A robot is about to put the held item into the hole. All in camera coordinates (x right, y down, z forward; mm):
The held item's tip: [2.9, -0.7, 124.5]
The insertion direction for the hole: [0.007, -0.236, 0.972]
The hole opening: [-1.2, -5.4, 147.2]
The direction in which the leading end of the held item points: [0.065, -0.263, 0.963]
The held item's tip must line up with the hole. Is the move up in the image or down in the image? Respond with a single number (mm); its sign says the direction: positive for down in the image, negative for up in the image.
0.8
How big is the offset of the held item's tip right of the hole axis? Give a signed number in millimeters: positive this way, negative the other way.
4.3
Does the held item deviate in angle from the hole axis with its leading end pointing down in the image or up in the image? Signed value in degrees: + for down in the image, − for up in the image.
-2
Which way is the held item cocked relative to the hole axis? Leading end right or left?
Right
